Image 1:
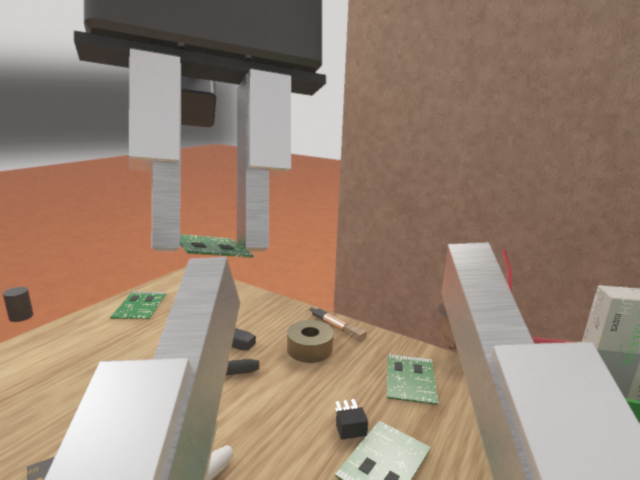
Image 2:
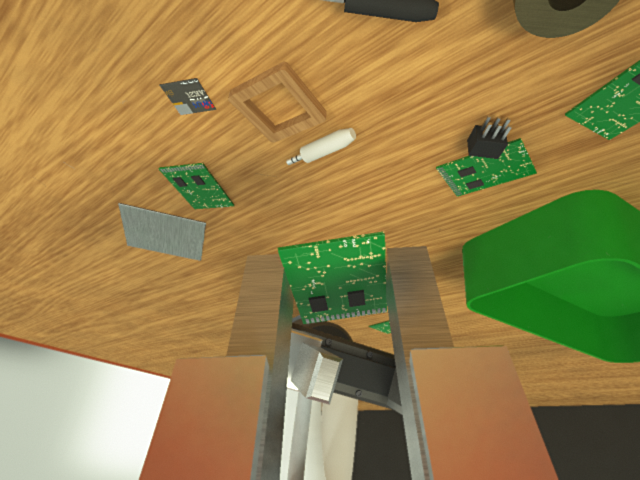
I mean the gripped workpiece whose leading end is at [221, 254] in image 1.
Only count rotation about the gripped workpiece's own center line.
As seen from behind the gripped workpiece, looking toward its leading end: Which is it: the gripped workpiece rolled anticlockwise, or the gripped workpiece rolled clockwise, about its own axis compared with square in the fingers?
Anticlockwise

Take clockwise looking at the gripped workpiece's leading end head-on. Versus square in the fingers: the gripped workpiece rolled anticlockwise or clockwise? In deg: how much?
Clockwise, 5°
